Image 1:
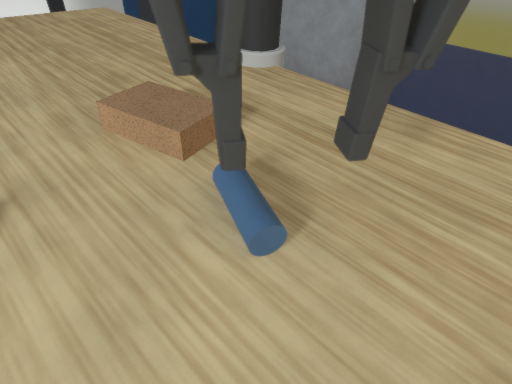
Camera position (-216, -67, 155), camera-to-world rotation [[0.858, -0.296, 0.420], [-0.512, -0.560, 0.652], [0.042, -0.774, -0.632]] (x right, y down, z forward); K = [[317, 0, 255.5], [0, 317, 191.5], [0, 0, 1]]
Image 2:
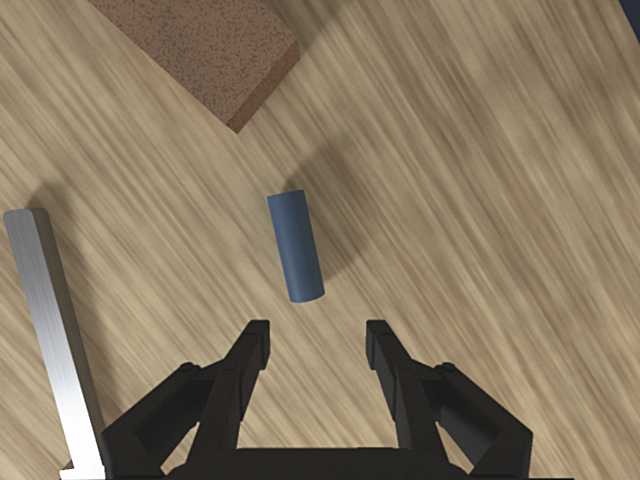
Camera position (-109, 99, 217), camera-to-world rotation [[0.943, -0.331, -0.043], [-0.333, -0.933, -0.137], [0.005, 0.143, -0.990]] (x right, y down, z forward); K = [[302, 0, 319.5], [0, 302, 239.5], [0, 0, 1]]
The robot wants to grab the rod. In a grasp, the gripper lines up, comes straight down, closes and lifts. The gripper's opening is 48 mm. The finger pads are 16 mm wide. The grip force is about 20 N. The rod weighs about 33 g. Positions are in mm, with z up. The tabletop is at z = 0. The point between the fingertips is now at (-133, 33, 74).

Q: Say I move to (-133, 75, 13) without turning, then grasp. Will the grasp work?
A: Yes.
